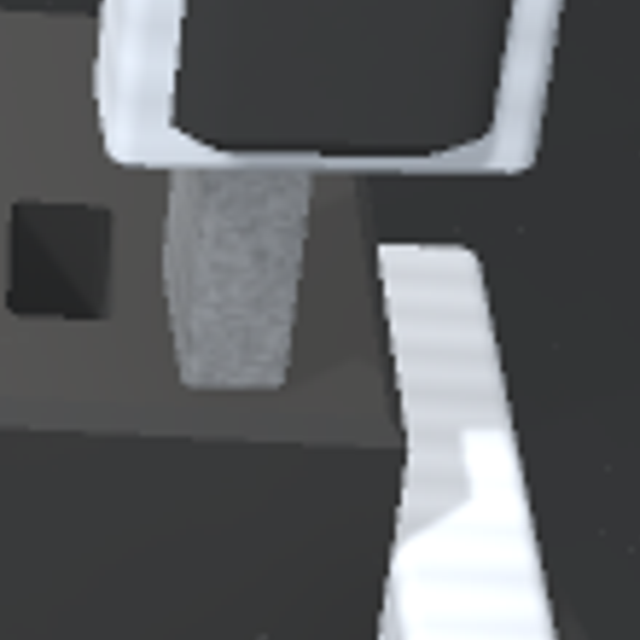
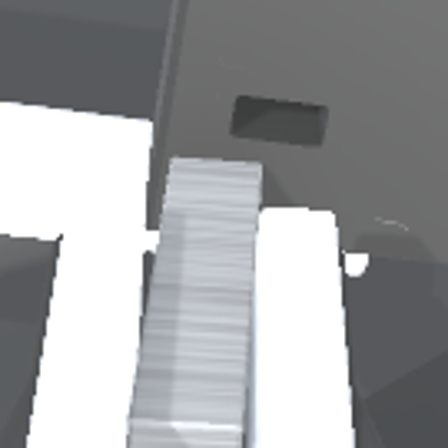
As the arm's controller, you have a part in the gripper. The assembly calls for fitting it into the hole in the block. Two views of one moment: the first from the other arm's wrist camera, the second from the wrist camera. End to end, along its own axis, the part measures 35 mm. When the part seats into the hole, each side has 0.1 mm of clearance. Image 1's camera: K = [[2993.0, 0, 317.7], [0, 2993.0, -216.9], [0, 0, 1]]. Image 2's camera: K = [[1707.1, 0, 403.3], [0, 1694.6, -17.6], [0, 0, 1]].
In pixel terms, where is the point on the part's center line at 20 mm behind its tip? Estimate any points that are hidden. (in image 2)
(199, 315)
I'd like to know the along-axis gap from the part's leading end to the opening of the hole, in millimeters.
0
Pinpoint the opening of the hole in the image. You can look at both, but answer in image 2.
(279, 121)
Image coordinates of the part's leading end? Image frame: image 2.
(215, 177)
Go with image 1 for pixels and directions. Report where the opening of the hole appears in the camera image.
(61, 259)
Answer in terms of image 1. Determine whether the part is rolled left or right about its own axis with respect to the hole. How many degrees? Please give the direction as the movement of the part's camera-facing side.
5 deg right
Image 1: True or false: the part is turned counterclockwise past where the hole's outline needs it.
True
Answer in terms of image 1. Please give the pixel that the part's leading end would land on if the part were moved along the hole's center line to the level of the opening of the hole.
(220, 335)
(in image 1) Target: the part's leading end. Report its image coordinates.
(221, 327)
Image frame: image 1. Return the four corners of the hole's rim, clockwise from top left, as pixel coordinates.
(11, 200), (113, 206), (114, 321), (6, 315)
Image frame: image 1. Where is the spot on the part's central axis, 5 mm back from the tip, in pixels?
(233, 223)
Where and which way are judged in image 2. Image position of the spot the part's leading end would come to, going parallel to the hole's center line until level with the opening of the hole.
(215, 175)
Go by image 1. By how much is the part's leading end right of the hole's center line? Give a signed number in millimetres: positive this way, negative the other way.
7
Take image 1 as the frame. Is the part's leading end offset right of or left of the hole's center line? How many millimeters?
7 mm right
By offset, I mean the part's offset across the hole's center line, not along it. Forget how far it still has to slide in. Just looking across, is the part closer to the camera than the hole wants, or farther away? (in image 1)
closer
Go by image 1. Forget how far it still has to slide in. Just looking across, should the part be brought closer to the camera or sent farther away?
farther away
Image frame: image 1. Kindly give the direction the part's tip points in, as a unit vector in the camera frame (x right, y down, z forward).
[-0.11, 0.88, 0.46]
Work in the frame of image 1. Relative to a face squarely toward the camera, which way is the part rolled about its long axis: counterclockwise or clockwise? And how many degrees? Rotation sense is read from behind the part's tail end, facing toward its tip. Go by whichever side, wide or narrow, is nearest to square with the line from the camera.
11 deg counterclockwise
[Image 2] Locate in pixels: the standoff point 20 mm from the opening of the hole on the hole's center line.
(284, 256)
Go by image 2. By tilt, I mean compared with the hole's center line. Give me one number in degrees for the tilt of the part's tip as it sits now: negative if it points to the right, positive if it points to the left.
-3°
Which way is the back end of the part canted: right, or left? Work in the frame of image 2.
It's canted left.
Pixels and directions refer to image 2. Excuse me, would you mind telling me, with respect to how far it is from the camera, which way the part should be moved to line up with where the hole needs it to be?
Nearer the camera
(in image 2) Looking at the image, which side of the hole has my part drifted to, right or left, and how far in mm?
Left, 6 mm
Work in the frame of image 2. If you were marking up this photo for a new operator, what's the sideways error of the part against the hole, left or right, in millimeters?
Left, 6 mm
